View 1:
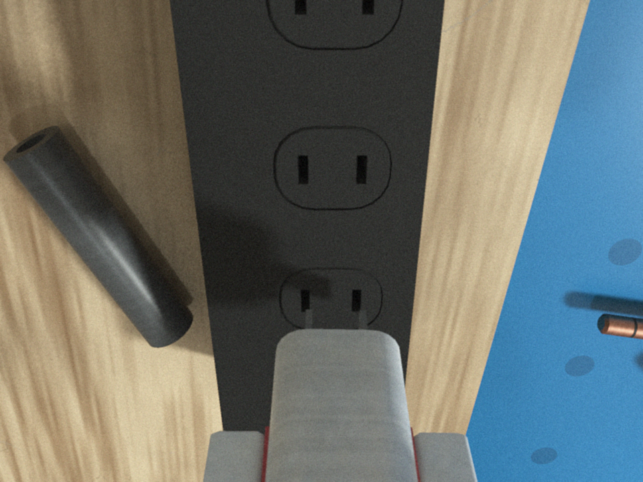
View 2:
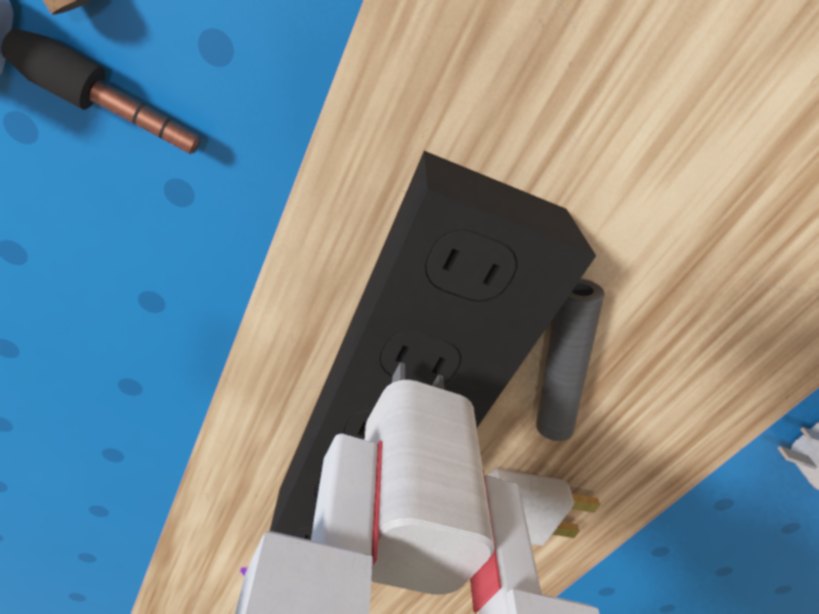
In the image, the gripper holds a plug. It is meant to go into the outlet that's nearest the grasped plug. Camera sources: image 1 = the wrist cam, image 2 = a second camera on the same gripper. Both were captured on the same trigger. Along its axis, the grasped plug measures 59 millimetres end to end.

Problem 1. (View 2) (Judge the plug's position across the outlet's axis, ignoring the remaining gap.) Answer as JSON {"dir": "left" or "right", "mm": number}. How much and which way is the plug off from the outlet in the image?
{"dir": "left", "mm": 1}
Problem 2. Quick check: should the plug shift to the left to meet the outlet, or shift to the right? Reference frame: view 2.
It should shift to the right.
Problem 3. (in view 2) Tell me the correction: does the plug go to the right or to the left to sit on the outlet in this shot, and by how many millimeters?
To the right, 1 millimeter
